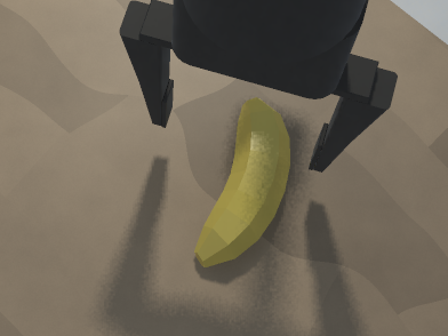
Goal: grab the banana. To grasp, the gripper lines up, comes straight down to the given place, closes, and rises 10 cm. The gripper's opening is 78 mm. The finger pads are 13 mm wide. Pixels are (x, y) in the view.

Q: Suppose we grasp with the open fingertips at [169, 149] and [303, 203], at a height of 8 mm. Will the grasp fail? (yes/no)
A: no
